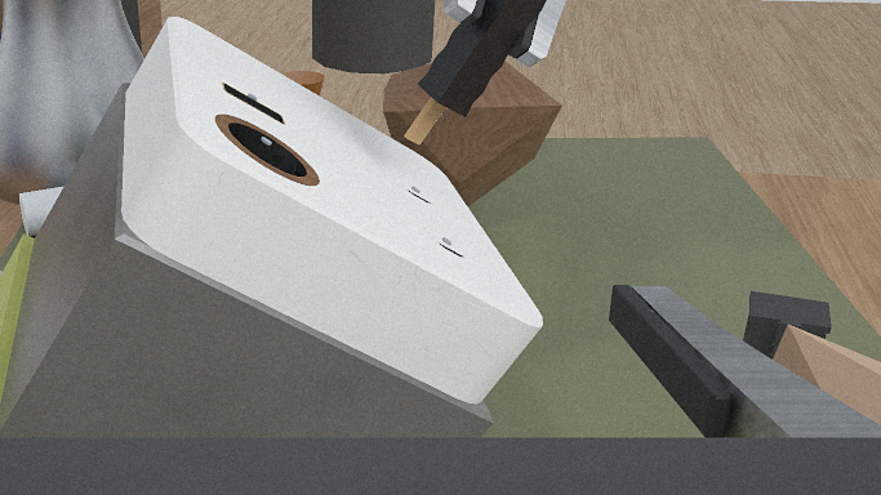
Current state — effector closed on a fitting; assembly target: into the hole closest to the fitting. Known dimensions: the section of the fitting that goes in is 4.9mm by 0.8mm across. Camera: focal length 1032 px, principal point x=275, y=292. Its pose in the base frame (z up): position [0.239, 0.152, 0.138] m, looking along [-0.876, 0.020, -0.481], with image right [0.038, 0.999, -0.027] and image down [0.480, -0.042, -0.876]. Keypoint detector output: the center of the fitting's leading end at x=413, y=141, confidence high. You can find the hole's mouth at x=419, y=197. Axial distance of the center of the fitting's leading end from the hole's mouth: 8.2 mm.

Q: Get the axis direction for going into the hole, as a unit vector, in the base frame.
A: [0.04, -0.55, -0.83]
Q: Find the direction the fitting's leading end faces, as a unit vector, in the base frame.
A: [0.04, -0.55, -0.83]
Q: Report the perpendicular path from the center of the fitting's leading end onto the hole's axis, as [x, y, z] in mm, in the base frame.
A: [3.8, 5.5, -3.5]
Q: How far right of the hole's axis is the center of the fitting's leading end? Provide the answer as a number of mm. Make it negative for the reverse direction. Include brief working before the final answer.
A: Leading end at x=413, y=141, hole at x=419, y=197
Gap along the axis ≈ 8.2 mm
Pushed straight in, it lands at x=389, y=175
Its miss has a component of 37.3 px left
Scale that way ≈ 5.01 px/mm
Offset = 37.3 / 5.01 = 7.4 mm
So: -7.4
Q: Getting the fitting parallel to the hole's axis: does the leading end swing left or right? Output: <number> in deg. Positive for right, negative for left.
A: 0
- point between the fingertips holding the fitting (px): x=494, y=36
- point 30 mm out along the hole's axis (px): x=511, y=69
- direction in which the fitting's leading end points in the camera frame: [-0.53, 0.77, 0.35]
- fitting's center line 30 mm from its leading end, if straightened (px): x=504, y=9
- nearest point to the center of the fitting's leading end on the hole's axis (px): x=443, y=163
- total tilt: 0°
